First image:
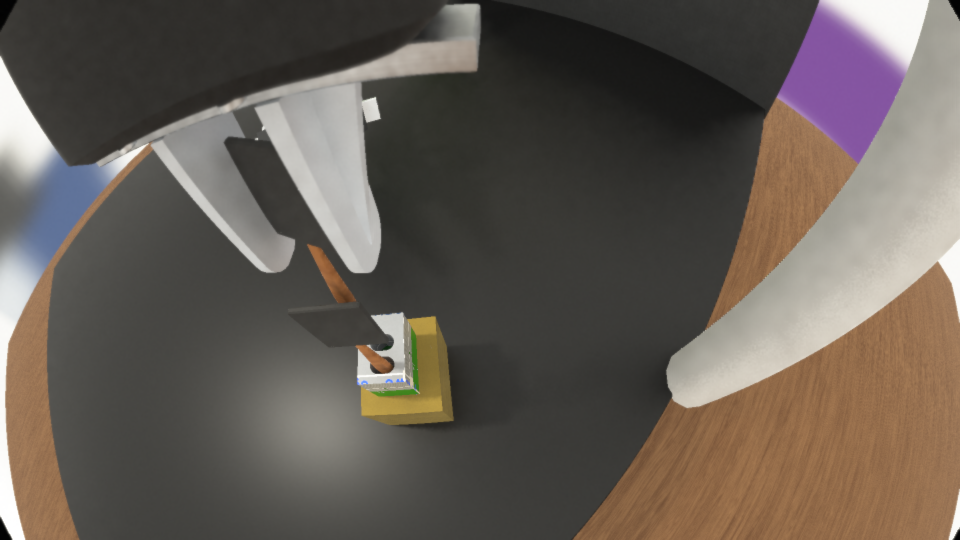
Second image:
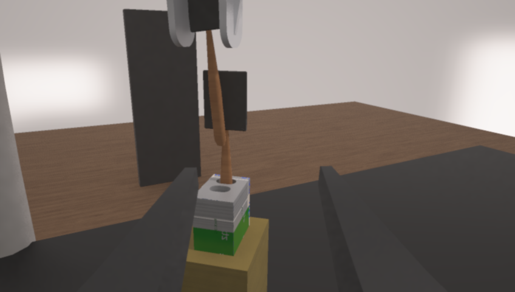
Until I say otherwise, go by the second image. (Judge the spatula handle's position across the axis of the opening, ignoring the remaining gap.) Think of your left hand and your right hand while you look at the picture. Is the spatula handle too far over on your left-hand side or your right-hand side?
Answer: It's too far over on the right-hand side.
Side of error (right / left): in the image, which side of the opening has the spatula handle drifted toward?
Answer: Right
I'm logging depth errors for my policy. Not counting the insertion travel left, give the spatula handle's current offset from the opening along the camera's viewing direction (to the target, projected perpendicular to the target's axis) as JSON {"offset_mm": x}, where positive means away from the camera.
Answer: {"offset_mm": 3}
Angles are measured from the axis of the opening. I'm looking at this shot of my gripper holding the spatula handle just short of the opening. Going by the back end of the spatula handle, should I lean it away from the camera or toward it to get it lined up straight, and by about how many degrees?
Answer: Toward the camera, 2°
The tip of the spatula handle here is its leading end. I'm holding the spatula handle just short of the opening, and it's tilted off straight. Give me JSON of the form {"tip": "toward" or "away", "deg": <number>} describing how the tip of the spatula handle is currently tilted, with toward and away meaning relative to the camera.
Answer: {"tip": "toward", "deg": 2}
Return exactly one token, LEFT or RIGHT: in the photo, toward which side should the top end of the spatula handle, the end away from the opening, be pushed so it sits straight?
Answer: RIGHT
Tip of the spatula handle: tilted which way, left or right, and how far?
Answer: 5° to the right
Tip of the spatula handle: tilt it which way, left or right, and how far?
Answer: 5° to the left
